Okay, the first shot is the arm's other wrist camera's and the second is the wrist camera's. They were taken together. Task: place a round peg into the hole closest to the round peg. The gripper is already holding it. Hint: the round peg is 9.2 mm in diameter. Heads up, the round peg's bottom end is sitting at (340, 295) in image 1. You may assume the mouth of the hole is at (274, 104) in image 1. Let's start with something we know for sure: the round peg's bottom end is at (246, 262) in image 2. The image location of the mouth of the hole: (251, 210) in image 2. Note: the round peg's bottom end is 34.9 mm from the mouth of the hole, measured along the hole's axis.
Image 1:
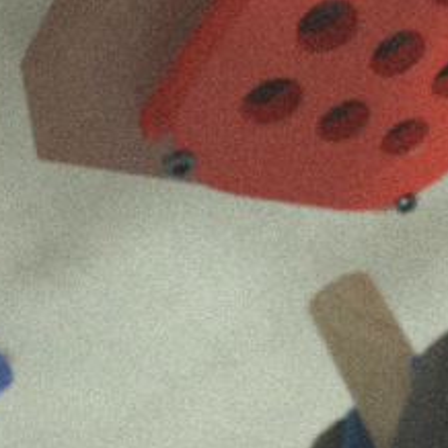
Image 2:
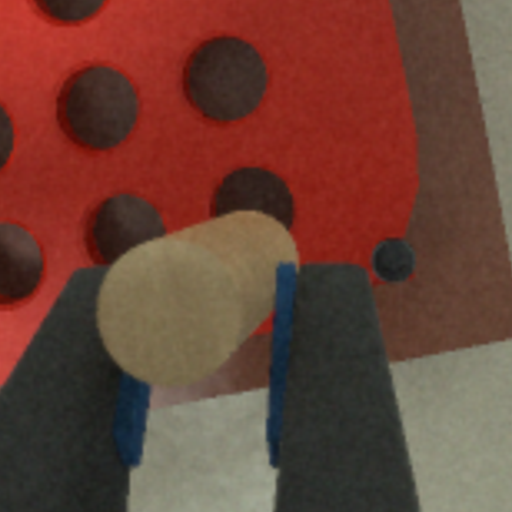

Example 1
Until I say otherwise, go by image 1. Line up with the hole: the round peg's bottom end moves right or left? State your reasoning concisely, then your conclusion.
Leading end at (340, 295), hole at (274, 104)
Gap along the axis ≈ 34.9 mm
Pushed straight in, it lands at (255, 114)
Its miss has a component of 22.0 px left
Scale that way ≈ 6.41 px/mm
Offset = 22.0 / 6.41 = 3.4 mm
Final answer: right
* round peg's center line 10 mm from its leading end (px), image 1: (377, 361)
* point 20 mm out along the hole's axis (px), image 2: (231, 228)
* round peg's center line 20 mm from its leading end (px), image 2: (207, 288)
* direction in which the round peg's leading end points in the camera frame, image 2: [0.07, -0.14, 0.99]
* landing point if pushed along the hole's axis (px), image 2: (278, 222)
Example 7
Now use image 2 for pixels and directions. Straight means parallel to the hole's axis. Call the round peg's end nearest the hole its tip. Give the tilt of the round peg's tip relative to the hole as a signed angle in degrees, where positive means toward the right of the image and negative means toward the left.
+2°
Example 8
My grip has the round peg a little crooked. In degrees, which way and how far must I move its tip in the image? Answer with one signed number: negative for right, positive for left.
2°
